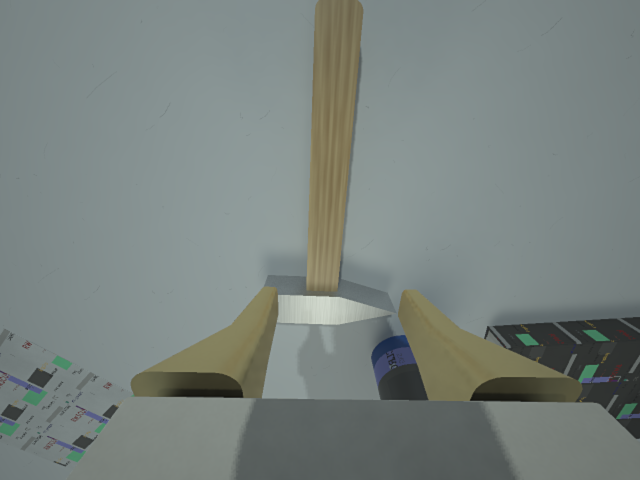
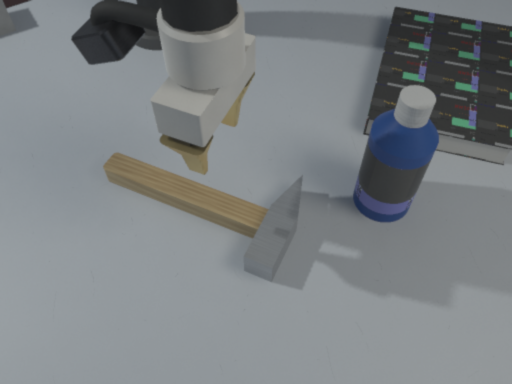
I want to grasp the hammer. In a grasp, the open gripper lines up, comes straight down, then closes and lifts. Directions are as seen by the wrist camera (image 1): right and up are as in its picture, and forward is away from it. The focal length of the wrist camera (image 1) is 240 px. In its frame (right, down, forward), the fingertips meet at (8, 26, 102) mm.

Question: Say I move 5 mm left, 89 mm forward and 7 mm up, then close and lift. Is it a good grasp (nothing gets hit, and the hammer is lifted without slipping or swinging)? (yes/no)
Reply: yes

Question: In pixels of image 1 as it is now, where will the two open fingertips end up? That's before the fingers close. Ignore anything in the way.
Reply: (291, 263) and (356, 265)
